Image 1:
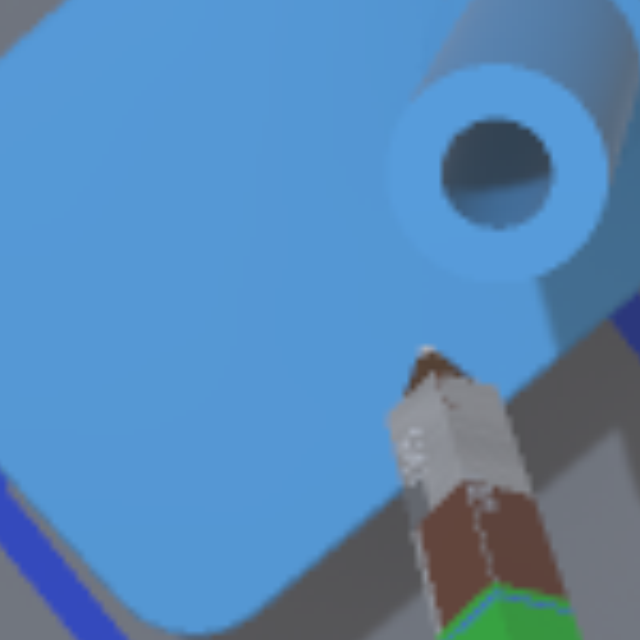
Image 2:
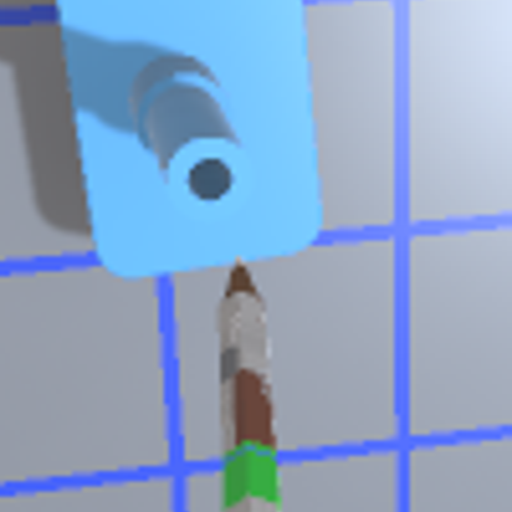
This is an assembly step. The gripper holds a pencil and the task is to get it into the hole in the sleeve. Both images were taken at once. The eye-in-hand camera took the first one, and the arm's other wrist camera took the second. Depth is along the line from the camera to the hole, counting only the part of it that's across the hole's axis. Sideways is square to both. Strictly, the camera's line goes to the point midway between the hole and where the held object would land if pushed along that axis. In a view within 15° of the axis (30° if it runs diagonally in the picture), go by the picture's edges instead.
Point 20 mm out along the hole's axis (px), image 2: (226, 217)
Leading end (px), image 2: (239, 256)
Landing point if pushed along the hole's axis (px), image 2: (204, 174)

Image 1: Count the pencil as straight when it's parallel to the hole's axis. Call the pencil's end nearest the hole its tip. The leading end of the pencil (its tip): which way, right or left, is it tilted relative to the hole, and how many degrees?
Left, 11°

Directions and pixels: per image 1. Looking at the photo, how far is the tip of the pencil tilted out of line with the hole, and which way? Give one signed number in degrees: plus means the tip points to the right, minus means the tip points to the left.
-11°
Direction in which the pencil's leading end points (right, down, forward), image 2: [-0.04, -0.50, 0.87]
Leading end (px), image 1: (426, 351)
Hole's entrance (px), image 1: (496, 174)

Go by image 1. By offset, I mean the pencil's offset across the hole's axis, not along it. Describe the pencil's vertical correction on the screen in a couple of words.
Move it up

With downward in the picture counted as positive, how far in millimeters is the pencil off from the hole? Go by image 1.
+1.4 mm
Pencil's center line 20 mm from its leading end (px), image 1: (455, 455)
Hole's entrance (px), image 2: (210, 179)
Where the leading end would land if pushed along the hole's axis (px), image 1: (494, 193)
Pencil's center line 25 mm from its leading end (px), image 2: (244, 348)
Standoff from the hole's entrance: 40.8 mm
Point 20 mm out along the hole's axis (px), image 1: (466, 243)
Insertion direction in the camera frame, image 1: [0.04, -0.13, 0.99]

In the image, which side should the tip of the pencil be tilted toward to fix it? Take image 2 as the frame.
Left

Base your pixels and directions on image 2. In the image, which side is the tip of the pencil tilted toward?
Right

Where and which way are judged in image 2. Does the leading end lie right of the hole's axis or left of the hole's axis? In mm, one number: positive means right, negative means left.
-0.6
